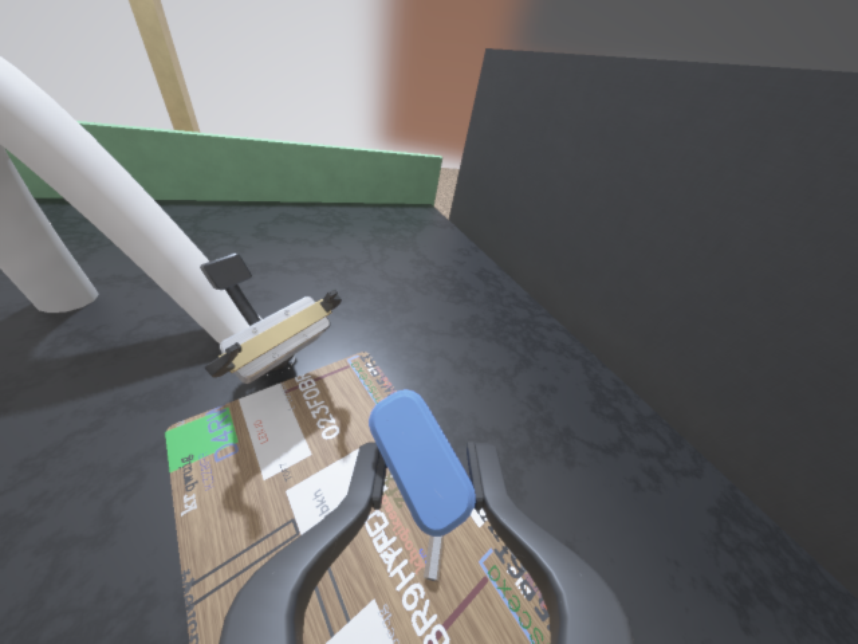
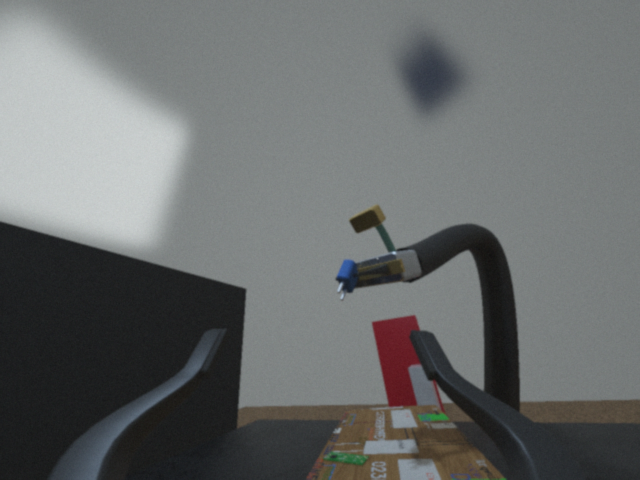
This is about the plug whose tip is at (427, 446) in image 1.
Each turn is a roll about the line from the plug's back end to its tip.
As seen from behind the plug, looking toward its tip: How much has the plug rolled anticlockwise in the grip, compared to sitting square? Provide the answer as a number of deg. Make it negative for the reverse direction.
32
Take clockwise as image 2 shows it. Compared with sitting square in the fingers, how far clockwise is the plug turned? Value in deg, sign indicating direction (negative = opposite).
32
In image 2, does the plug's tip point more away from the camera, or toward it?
toward
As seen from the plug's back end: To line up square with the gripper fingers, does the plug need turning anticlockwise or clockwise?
clockwise
